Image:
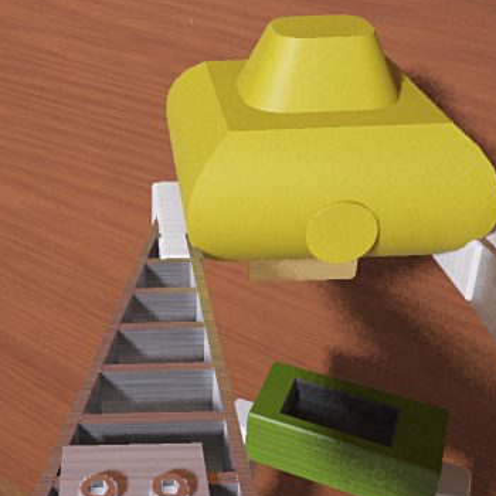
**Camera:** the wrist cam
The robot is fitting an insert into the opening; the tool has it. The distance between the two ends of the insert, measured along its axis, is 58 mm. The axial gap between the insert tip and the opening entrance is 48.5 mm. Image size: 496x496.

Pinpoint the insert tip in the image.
(296, 266)
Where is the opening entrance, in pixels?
(340, 410)
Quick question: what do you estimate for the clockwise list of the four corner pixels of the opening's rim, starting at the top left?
(297, 379), (398, 408), (389, 445), (282, 412)
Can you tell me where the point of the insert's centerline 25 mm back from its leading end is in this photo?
(305, 173)
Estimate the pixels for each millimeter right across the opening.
3.9
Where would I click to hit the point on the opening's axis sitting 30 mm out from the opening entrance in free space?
(355, 319)
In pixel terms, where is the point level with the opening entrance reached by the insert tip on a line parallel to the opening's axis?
(278, 422)
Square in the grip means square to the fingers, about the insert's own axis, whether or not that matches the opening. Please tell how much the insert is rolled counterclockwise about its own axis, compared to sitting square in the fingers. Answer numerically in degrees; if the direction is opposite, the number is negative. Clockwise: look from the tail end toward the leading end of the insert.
0
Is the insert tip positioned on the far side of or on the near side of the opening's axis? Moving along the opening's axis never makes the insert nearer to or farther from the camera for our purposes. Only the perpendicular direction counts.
near side
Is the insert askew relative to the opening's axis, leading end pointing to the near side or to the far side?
far side
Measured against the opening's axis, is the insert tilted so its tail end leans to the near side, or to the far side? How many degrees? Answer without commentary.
near side, 3°
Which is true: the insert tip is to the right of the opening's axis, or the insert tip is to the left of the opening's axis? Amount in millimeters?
left, 15 mm
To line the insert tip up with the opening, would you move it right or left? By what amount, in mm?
right, 15 mm
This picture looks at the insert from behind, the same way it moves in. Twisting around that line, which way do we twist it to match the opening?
Clockwise.
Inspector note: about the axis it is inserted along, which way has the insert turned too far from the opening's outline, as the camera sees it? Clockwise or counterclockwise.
counterclockwise
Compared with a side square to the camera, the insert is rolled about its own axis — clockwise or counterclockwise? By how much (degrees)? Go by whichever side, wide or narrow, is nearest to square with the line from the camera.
counterclockwise, 15°
